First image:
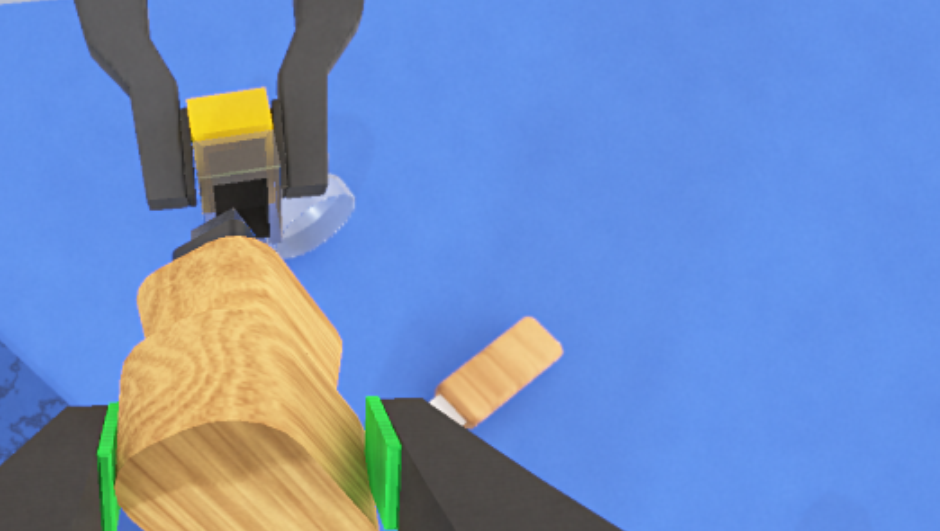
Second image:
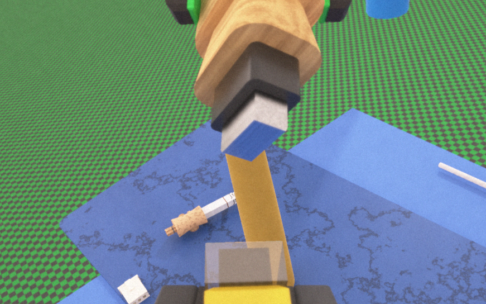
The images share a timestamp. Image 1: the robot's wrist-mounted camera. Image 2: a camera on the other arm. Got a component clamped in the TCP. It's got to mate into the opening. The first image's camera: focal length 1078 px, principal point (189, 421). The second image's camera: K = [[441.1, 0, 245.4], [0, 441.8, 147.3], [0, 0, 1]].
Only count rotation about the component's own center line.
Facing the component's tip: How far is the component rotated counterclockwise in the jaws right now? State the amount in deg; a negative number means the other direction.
-32

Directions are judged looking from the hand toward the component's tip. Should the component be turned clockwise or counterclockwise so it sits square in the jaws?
Clockwise

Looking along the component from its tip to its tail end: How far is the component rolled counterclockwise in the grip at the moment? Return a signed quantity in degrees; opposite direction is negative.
-32

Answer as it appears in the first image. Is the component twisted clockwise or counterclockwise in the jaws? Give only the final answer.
Counterclockwise
